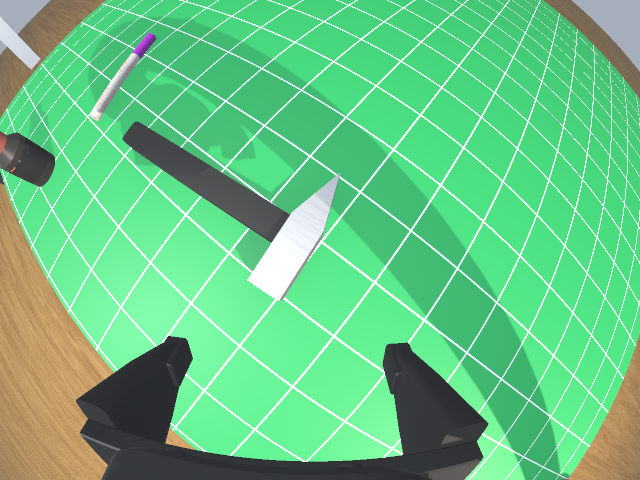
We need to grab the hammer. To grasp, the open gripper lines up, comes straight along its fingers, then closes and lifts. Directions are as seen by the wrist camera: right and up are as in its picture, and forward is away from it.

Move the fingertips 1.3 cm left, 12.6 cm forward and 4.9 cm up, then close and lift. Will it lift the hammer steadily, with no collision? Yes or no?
No
